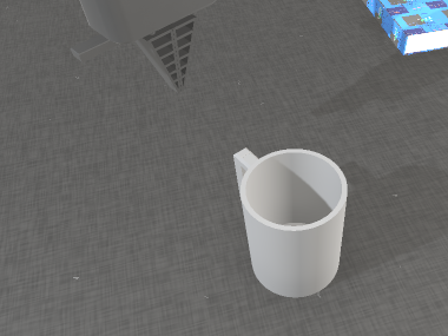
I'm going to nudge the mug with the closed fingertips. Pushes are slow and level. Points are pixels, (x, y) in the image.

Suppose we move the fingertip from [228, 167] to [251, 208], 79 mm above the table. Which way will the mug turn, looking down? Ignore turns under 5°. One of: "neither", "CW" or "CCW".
CCW
